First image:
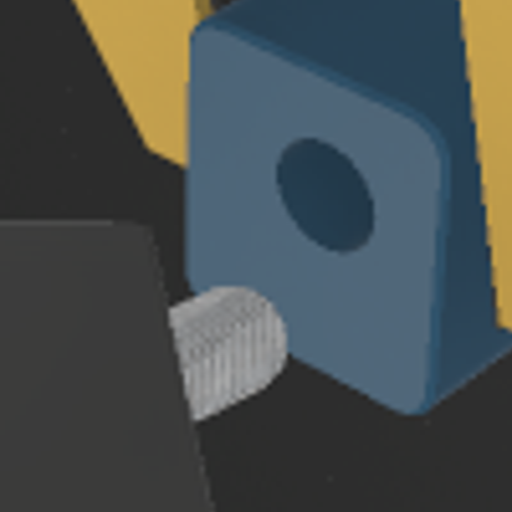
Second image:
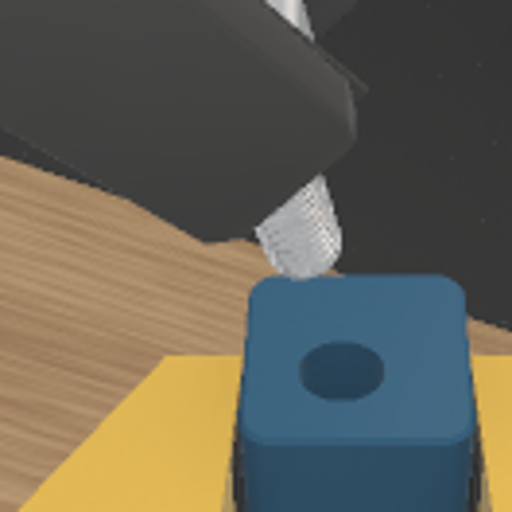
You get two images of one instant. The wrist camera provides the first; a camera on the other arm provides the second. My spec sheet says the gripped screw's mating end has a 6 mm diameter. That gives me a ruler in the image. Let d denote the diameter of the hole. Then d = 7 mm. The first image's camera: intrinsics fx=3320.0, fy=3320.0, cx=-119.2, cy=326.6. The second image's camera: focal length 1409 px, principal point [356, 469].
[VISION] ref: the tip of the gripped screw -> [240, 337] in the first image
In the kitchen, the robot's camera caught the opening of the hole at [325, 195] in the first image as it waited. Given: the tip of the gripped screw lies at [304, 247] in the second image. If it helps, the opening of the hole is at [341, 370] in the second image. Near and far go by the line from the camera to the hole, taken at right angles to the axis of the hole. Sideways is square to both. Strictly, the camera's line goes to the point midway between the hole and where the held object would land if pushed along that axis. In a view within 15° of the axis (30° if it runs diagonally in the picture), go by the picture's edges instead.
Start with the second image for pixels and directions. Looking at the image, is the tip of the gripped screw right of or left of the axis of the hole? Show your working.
Tip at [304, 247], hole at [341, 370]
Gap along the axis ≈ 10.2 mm
Pushed straight in, it lands at [308, 348]
Its miss has a component of 32.8 px left
Scale that way ≈ 12.34 px/mm
Offset = 32.8 / 12.34 = 2.7 mm
Final answer: left

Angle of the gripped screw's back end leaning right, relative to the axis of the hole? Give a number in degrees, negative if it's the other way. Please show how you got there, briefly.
Tip at [304, 247]
10 mm back along its center line: [275, 169]
If it were straight, that would be at [301, 134]
The difference has a component of 25.9 px left
At about 14.17 px/mm, that's 25.9 / 14.17 = 1.8 mm
Its back end leans asin(1.8 / 10) = 10° that way, so its tip points right
Final answer: -10

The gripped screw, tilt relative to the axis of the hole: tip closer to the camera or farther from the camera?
farther

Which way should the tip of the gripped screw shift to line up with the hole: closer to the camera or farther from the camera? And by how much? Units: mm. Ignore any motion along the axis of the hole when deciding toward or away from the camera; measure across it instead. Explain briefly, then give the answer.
The second image: tip at [304, 247], hole at [341, 370]
The first image: tip at [240, 337], hole at [325, 195]
Let g be the gap along the axis, d the offset away from the second image's camera, and s the offset to the right in the second image
s ≈ -2.7 mm
In the second image it looks 9.3 mm out along the axis: 0.73 g + 0.68 d + 0.01 s = 9.3
In the first image it looks 3.8 mm across the axis (down is positive): 0.69 d - 0.73 s = 3.8
Solving: g = 10.3 mm, d = 2.7 mm
Final answer: closer, 2.7 mm
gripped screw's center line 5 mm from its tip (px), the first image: [194, 359]
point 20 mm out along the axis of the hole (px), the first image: [77, 359]
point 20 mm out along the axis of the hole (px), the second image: [339, 159]
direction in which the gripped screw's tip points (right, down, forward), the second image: [0.17, 0.40, 0.90]
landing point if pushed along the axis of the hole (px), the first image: [362, 254]

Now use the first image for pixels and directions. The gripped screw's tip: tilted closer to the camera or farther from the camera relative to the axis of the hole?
farther
